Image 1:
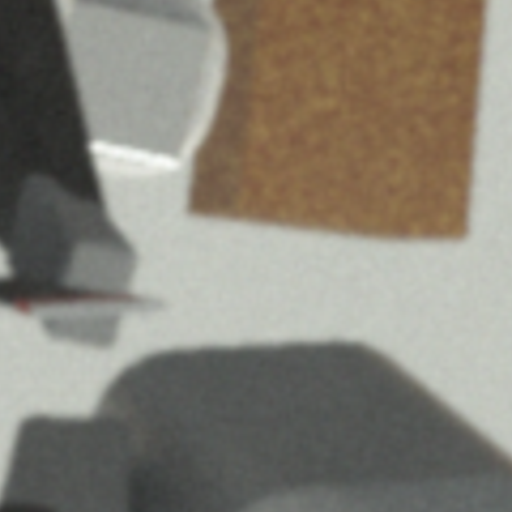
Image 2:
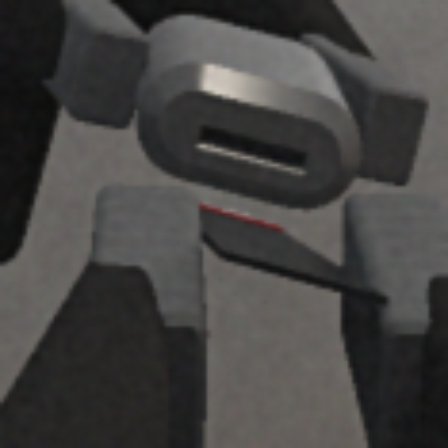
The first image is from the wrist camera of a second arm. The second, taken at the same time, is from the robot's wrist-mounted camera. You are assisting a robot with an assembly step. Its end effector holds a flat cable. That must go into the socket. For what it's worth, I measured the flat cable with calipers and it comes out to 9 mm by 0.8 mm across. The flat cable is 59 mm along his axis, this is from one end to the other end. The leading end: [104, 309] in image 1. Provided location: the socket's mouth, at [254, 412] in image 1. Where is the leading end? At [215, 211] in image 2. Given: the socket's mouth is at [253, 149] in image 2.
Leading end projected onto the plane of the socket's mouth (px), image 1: [186, 406]
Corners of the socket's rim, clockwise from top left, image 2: [203, 127], [307, 155], [303, 171], [199, 143]

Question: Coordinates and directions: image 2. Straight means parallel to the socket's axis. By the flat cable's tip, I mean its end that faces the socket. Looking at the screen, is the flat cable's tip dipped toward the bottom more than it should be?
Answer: Yes

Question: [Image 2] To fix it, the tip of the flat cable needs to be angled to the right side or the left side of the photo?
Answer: It needs to be angled to the right side.

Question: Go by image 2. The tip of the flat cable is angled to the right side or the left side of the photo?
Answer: It is angled to the left side.
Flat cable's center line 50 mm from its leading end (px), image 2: [286, 264]
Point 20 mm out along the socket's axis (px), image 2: [267, 207]

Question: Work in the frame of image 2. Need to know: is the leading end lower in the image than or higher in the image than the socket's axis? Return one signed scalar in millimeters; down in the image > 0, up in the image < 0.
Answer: -0.5

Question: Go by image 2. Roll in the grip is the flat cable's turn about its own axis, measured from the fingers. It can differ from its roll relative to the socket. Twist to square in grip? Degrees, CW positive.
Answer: -14°

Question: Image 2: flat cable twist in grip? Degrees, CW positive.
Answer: +14°
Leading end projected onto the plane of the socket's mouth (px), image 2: [205, 143]
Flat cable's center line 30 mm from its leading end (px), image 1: [23, 292]
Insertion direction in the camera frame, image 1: [0.23, 0.00, -0.97]

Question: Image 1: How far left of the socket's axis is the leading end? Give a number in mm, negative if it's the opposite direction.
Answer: 4.3

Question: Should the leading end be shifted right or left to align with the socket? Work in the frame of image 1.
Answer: Right

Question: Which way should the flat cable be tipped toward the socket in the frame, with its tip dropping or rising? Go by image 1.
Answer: dropping

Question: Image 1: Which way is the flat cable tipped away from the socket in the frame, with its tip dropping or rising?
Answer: rising

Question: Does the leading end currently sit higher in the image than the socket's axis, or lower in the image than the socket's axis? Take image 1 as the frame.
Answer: Higher

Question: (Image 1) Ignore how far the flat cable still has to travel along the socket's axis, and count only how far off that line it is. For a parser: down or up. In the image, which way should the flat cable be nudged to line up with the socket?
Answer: down
